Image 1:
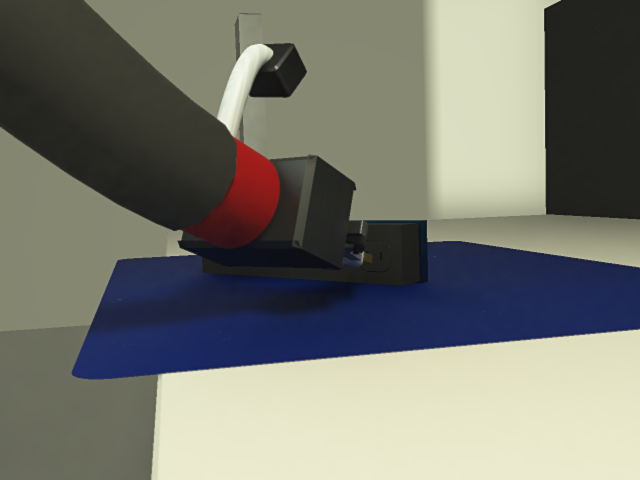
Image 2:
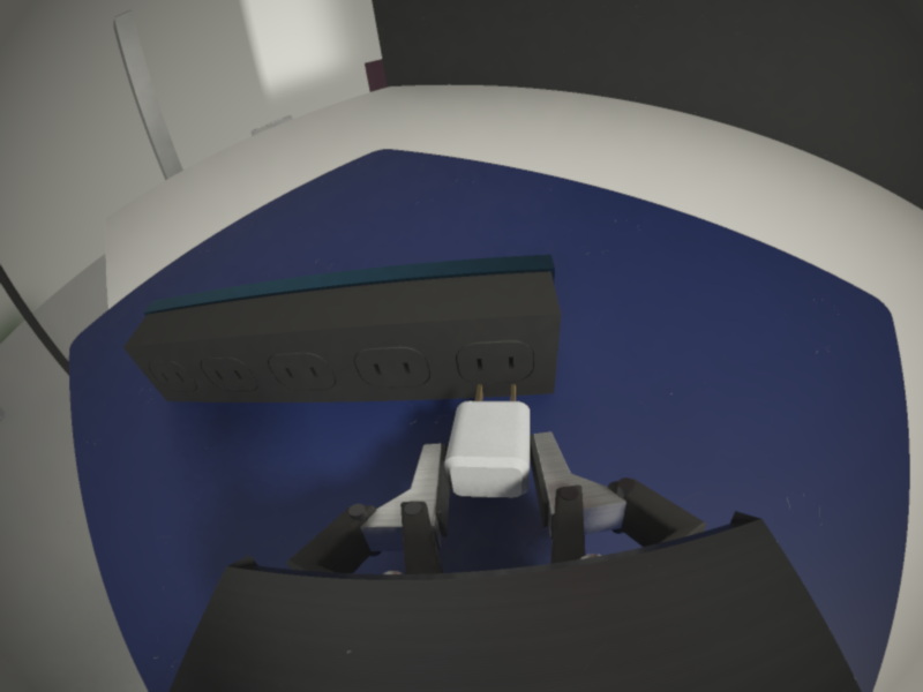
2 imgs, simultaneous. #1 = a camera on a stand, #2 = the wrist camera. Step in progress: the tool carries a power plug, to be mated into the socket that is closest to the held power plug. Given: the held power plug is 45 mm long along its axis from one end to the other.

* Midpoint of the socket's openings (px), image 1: (374, 256)
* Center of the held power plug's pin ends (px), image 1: (365, 258)
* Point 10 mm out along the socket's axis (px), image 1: (367, 257)
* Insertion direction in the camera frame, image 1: [0.61, -0.09, 0.79]
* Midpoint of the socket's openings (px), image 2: (495, 363)
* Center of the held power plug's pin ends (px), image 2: (497, 390)
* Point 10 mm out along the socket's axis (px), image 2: (496, 382)
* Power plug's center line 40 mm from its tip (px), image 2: (488, 469)
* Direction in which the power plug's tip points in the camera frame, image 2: [0.14, -0.51, 0.85]
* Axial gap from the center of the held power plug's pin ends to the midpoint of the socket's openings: 13.1 mm
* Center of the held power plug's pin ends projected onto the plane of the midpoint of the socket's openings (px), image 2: (496, 364)
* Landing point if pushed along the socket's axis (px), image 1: (374, 257)

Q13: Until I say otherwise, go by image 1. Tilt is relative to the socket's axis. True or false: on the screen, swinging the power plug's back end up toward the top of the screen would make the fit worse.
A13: True

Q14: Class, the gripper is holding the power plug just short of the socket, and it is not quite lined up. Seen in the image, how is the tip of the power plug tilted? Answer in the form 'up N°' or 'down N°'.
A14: down 15°

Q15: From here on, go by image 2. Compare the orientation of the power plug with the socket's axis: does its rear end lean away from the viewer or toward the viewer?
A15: Toward
